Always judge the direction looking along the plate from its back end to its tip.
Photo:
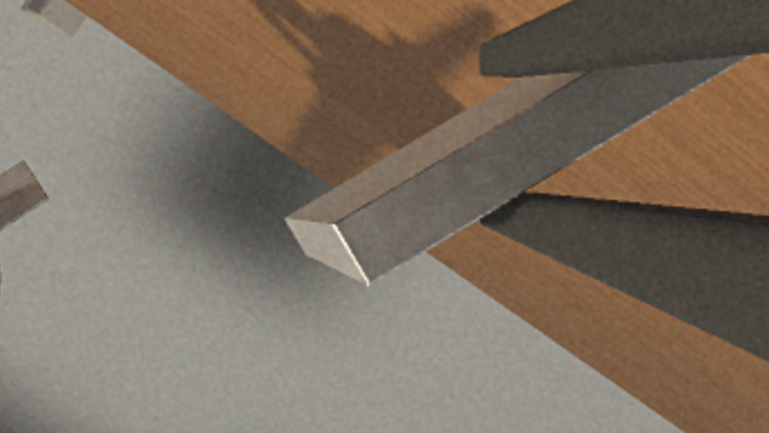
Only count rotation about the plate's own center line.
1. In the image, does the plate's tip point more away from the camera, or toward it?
Away
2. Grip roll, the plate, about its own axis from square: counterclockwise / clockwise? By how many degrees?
Counterclockwise, 31 degrees
